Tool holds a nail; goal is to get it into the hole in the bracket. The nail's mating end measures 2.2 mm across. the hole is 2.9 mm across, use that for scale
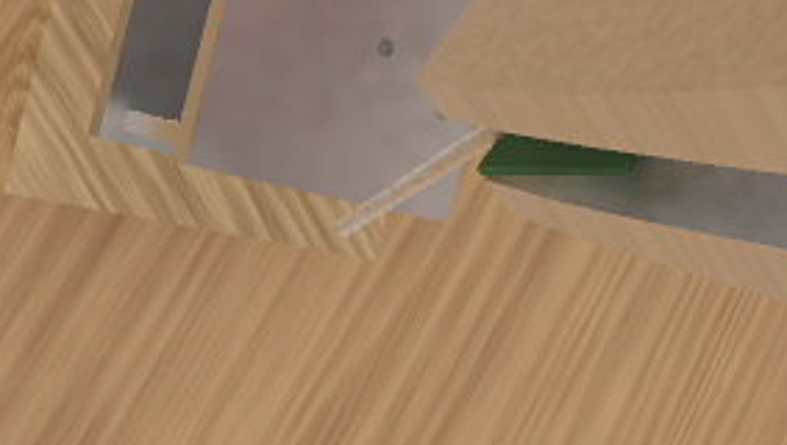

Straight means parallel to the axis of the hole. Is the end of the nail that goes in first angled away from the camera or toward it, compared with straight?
away

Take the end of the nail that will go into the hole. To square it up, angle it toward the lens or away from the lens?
Toward the lens

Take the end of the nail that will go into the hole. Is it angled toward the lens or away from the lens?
Away from the lens

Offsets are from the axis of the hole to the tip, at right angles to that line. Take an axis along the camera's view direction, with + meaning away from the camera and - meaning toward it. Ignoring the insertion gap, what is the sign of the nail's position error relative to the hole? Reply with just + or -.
-

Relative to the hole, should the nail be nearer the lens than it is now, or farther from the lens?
Farther

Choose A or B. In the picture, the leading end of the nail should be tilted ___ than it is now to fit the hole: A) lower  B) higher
B

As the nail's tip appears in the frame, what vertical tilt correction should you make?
Tip tilted up

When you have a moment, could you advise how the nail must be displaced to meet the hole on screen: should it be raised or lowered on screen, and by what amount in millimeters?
Raised, 26.6 mm
